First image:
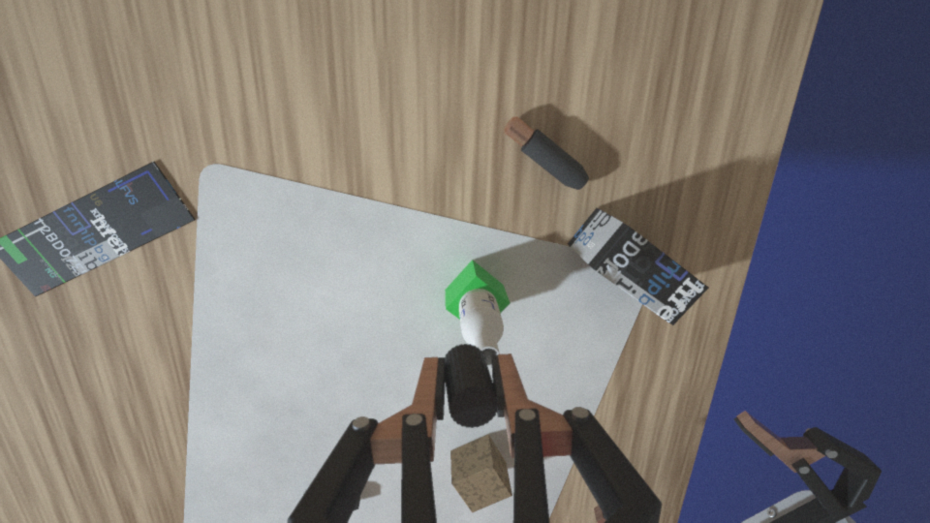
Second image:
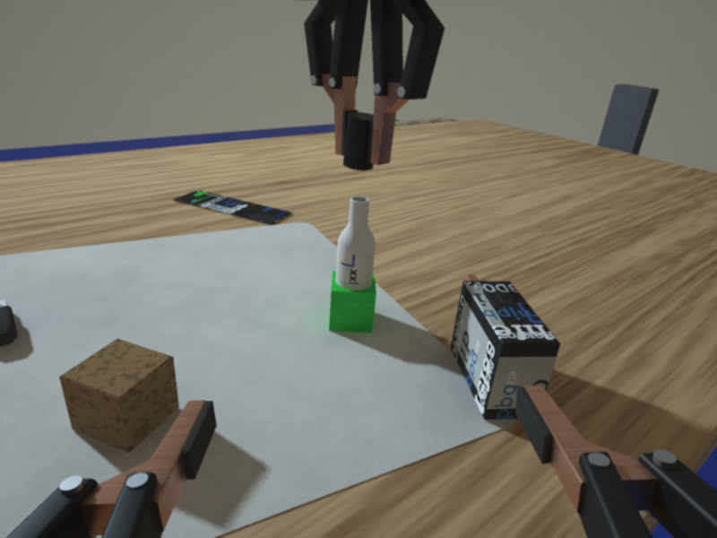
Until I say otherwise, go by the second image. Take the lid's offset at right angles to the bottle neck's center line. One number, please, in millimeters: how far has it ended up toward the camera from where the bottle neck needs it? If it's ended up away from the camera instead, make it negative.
-12.9 mm

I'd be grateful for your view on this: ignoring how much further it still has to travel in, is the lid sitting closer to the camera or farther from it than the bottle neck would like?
farther

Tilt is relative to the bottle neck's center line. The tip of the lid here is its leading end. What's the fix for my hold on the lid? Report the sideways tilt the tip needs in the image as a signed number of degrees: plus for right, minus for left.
3°

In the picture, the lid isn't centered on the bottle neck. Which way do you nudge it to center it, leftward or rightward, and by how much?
Rightward, 2.3 mm

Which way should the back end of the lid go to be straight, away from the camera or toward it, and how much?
Away from the camera, 2 degrees.

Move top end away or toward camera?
away
